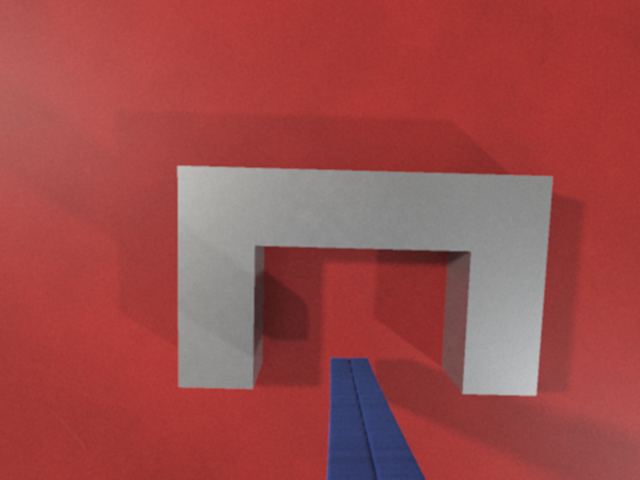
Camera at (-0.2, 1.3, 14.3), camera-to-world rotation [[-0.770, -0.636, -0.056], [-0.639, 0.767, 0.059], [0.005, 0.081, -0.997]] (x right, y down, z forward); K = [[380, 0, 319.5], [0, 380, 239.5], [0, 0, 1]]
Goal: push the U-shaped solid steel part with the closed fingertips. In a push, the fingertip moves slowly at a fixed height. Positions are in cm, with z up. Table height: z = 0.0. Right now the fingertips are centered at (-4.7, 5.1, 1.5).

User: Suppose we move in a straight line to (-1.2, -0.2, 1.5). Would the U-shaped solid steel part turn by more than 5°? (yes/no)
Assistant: no
